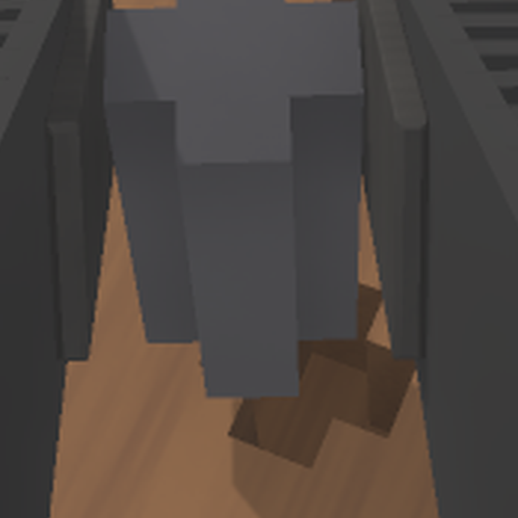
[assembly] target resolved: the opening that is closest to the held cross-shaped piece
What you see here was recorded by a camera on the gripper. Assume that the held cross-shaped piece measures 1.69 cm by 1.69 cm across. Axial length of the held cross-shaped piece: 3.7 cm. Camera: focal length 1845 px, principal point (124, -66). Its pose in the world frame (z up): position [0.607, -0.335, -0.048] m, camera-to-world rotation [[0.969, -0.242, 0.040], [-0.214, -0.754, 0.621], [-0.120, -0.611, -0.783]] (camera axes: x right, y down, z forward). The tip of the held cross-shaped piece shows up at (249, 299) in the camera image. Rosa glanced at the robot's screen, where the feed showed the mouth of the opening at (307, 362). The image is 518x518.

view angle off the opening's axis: 25 degrees

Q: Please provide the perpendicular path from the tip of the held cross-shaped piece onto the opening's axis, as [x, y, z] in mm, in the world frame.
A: [3.8, -2.8, 0.0]
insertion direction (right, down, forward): [0.12, 0.61, 0.78]

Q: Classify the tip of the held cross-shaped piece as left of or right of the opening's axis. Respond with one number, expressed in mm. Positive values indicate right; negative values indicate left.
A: -4.2

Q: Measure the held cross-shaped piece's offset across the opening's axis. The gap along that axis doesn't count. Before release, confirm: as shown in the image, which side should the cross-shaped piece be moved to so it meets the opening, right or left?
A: Right

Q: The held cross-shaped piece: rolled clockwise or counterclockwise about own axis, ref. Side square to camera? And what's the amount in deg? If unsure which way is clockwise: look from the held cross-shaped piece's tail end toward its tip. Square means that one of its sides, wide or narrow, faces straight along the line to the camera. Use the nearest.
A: clockwise, 2 degrees
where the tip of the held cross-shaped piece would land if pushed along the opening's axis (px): (256, 344)

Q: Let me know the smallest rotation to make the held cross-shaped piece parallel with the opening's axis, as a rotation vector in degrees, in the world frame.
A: [-1, -2, 0]

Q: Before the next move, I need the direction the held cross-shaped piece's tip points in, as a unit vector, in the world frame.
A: [-0.03, 0.02, -1.00]
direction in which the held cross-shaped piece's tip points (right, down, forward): [0.09, 0.60, 0.79]
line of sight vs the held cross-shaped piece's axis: 26 degrees
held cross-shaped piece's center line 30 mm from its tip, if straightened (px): (220, 102)

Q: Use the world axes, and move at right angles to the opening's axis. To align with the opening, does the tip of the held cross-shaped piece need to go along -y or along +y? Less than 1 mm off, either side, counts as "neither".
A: -y

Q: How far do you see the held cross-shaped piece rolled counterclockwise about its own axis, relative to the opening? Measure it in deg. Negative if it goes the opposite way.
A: 24

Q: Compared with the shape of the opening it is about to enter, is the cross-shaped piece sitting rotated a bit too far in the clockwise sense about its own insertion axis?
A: No

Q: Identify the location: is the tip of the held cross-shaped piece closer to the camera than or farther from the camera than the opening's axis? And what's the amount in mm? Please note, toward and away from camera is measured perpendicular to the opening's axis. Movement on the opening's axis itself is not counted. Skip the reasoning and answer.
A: farther, 2.2 mm

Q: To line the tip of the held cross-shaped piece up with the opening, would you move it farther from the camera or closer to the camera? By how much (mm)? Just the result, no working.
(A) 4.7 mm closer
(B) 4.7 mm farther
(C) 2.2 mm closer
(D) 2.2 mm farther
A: C

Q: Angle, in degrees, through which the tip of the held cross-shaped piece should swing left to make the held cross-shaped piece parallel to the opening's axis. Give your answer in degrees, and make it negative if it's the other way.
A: -2
